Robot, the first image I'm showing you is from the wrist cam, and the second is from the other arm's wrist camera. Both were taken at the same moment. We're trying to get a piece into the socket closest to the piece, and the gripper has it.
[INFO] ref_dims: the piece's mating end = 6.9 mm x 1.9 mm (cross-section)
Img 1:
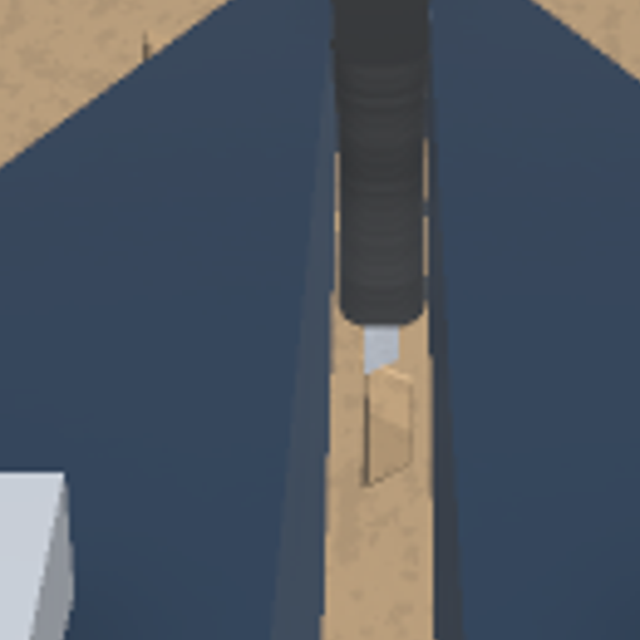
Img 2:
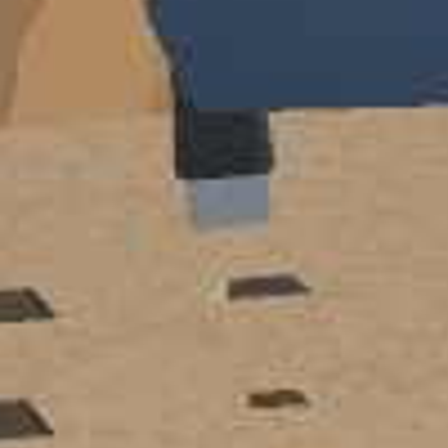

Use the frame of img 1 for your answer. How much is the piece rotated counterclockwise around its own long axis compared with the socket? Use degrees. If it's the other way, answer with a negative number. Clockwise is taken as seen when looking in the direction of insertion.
0.5
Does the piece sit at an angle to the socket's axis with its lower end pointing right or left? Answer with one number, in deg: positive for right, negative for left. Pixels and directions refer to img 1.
-2.2
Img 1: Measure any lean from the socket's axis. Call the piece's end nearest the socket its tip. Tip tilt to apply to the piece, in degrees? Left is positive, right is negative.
-2.2°
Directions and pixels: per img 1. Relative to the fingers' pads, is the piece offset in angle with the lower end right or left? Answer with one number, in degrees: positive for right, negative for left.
0.0
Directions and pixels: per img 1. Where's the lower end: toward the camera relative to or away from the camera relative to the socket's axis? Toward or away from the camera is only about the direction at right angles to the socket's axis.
Away
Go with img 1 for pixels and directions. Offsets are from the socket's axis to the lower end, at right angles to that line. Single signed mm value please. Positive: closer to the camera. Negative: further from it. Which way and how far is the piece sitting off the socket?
-2.1
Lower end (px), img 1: [382, 324]
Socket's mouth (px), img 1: [387, 421]
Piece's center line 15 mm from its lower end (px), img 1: [381, 158]
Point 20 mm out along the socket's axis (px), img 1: [372, 214]
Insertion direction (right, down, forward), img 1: [0.04, 0.72, 0.69]
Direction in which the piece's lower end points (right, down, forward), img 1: [0.00, 0.73, 0.68]
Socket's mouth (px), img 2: [260, 286]
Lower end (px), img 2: [229, 221]
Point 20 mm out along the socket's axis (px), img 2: [245, 84]
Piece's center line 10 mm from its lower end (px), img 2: [220, 118]
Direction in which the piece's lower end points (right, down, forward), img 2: [0.10, 0.92, 0.39]
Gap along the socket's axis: 6.8 mm
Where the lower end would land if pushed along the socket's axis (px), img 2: [235, 288]
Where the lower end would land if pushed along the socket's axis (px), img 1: [387, 389]
